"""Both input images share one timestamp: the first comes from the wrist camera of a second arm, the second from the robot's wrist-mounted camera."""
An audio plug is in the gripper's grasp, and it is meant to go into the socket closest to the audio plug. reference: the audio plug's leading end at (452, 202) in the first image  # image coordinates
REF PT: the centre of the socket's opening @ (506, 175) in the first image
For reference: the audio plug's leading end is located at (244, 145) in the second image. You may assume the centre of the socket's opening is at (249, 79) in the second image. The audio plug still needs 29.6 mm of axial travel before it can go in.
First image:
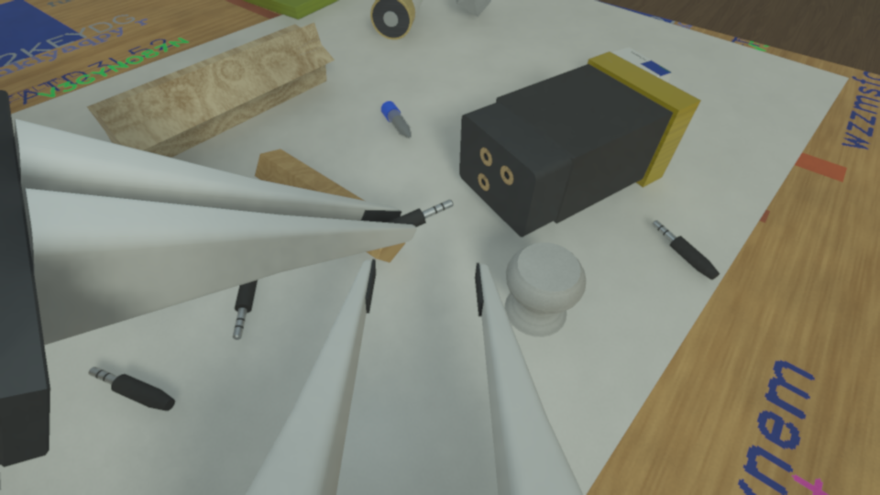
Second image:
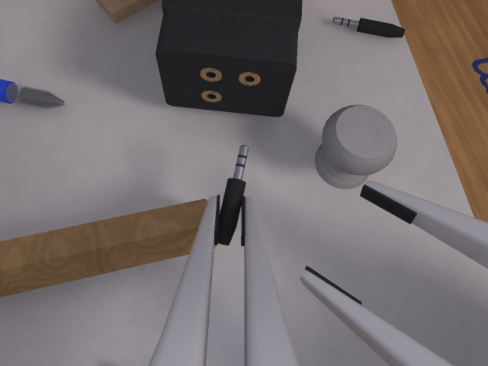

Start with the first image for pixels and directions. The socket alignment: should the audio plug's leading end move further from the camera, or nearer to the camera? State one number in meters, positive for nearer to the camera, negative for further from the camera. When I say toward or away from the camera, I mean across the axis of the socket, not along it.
0.0002

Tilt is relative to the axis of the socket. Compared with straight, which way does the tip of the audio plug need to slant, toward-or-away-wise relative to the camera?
Away from the camera

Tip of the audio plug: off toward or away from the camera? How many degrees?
Toward, 10.0°

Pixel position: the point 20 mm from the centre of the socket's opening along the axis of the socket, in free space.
(470, 191)

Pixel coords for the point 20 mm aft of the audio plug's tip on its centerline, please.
(409, 221)

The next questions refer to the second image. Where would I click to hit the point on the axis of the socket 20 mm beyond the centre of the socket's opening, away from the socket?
(245, 122)

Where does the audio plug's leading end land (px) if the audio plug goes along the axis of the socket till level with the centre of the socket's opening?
(250, 80)

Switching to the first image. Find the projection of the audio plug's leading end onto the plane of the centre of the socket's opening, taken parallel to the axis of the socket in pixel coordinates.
(507, 177)

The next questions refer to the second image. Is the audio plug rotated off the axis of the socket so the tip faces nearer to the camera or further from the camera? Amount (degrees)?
Nearer, 7.3°

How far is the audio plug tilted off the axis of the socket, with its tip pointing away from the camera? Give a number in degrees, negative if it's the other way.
-7.3
